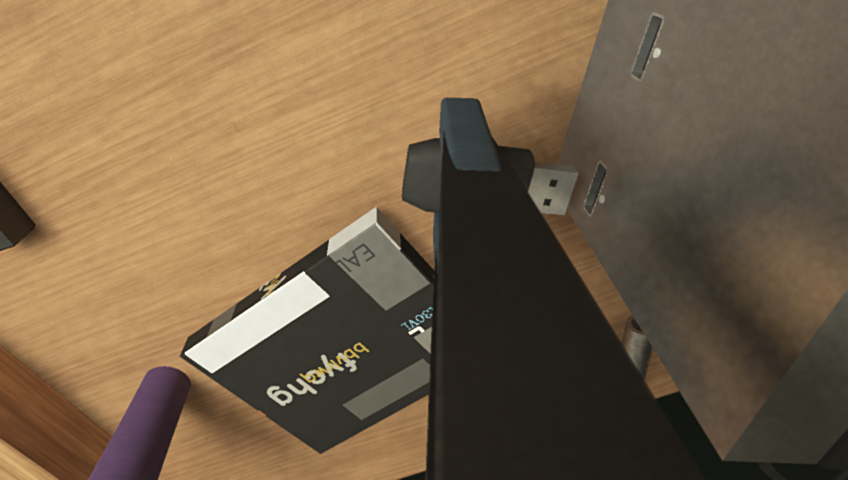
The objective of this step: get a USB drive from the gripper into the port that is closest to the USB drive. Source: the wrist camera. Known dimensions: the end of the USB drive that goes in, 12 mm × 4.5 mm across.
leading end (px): (569, 191)
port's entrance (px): (595, 189)
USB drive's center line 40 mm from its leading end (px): (411, 173)
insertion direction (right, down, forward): [0.99, 0.09, 0.14]
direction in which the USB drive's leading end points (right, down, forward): [0.99, 0.09, 0.14]
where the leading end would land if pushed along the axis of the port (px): (592, 193)
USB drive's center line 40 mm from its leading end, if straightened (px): (411, 173)

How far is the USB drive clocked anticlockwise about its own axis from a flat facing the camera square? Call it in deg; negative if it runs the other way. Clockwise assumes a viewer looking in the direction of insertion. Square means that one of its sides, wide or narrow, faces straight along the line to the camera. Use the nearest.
-25

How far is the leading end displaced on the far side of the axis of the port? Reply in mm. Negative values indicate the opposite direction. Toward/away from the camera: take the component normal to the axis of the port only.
1

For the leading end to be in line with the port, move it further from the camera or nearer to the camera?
nearer

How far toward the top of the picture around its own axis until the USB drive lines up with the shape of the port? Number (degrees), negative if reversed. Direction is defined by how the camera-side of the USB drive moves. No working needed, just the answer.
0
